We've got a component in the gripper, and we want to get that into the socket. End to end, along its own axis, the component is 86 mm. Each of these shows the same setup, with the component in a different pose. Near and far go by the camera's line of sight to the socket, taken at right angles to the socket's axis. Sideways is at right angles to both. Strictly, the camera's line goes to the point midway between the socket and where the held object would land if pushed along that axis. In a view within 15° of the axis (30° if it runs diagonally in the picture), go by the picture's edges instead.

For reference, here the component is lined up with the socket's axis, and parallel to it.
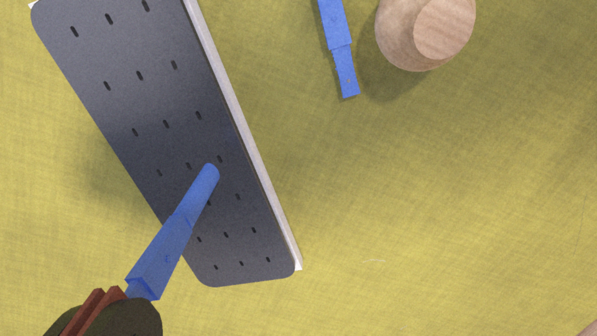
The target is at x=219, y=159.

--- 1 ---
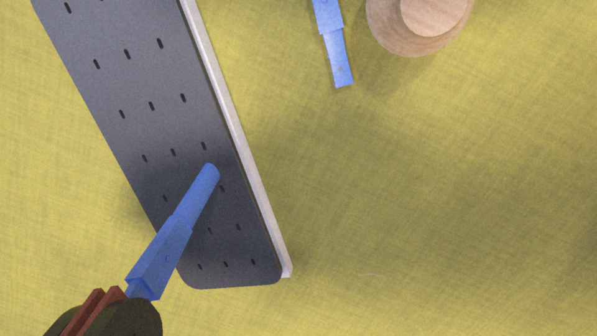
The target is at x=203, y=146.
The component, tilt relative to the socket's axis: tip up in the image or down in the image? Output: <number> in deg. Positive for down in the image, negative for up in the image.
-7
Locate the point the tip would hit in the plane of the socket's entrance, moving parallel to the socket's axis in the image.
x=217, y=163
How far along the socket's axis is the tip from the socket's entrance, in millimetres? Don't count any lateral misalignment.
1.5 mm

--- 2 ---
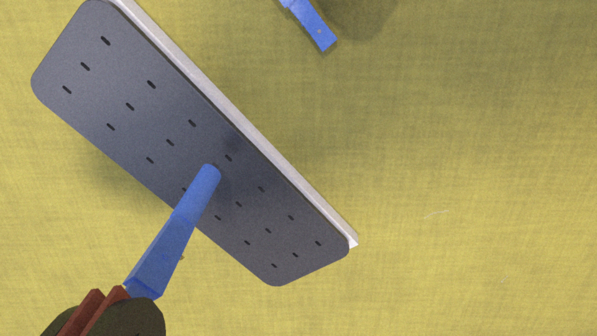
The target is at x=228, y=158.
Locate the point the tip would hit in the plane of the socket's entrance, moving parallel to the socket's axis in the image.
x=220, y=157
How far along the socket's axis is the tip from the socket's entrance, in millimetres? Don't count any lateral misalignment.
6.2 mm

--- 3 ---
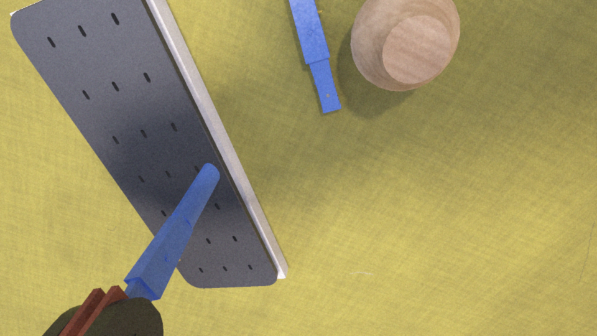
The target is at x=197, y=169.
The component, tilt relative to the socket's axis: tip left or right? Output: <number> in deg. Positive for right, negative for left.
-3
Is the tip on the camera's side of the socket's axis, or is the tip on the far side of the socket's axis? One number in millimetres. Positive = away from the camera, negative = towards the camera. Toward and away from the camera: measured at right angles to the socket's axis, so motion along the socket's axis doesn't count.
-8.6
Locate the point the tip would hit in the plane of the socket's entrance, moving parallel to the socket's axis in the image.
x=216, y=164
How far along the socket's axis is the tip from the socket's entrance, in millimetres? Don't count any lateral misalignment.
0.2 mm

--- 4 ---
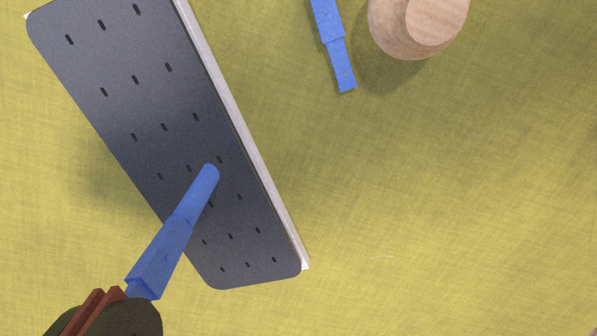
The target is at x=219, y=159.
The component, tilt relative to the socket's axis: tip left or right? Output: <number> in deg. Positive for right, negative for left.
0
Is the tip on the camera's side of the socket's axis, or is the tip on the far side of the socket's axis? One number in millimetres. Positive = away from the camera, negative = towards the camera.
0.0
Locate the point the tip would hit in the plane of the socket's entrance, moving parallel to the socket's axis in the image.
x=219, y=159
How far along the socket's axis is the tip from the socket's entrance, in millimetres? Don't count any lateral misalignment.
4.5 mm

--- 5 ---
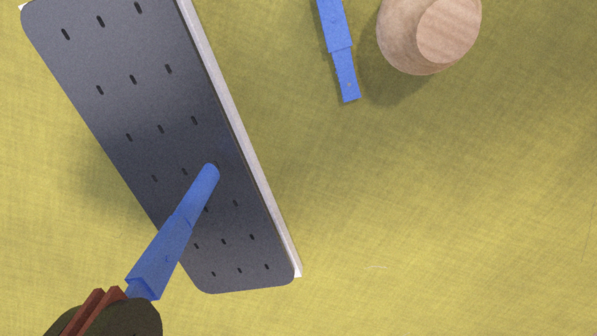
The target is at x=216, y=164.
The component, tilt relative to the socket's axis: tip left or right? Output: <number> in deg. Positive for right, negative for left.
0
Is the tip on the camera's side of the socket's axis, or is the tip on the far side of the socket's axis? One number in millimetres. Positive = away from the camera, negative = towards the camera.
0.0
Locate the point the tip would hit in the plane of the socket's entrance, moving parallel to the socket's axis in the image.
x=216, y=164
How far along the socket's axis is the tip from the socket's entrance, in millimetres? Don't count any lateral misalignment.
0.2 mm

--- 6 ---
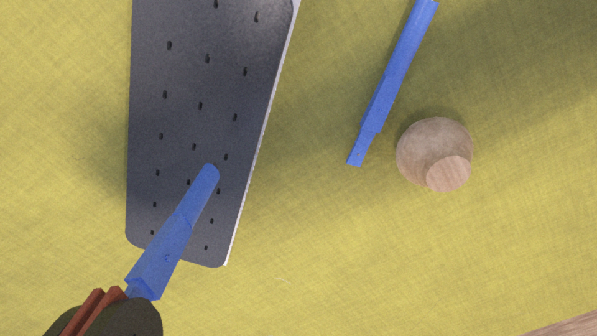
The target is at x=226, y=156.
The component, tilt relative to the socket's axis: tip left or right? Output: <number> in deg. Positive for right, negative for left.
0
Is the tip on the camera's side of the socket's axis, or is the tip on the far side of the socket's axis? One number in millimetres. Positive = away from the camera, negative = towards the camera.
-3.5
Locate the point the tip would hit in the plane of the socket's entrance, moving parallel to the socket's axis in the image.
x=225, y=149
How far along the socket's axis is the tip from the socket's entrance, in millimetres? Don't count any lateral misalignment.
14.2 mm

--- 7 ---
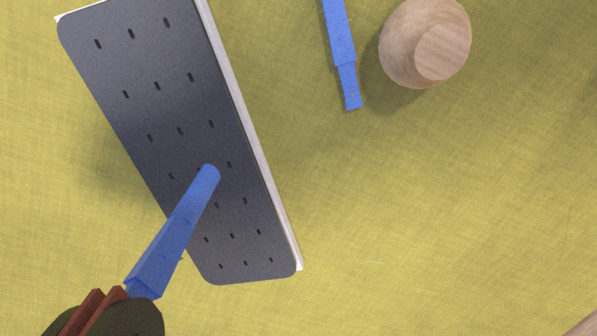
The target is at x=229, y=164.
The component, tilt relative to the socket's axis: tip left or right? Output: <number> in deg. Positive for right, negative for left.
0
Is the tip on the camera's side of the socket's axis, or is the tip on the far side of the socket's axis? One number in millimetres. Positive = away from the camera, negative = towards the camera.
-5.1
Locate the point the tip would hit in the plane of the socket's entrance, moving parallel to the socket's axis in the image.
x=223, y=151
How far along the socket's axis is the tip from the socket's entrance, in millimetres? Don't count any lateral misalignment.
11.7 mm
